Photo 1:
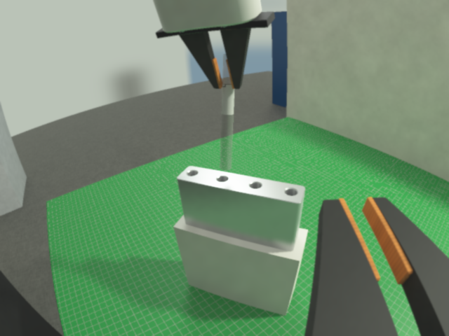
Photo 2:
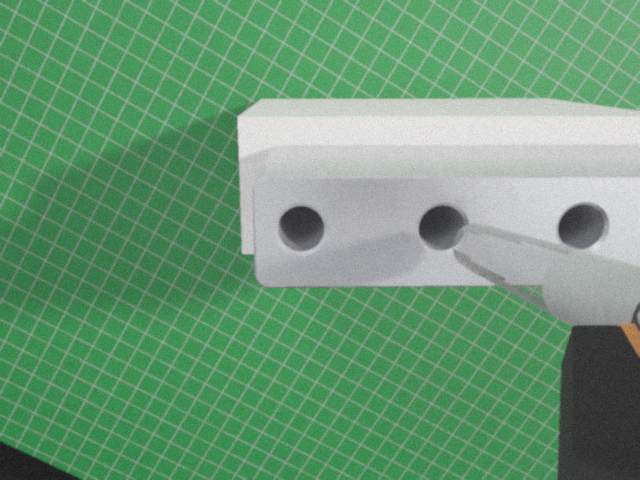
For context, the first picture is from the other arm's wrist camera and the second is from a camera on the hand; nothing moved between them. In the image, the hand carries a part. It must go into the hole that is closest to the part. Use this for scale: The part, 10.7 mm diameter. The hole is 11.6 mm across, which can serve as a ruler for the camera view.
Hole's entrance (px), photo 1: (222, 178)
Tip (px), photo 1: (225, 168)
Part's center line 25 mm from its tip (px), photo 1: (226, 143)
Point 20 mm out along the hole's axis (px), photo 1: (221, 161)
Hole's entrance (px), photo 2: (442, 229)
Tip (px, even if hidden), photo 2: (474, 246)
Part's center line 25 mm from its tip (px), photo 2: (512, 261)
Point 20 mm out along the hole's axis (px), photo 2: (461, 251)
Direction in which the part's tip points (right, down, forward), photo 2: [-0.05, -0.10, 0.99]
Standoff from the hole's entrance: 13.1 mm
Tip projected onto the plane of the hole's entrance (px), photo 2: (461, 231)
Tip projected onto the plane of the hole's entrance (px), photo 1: (226, 179)

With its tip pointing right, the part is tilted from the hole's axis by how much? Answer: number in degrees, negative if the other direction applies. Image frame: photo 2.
-1.5

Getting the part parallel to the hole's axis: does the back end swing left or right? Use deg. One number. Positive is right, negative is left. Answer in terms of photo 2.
-1.5

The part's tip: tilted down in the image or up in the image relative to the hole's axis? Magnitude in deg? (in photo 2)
9.0 degrees down
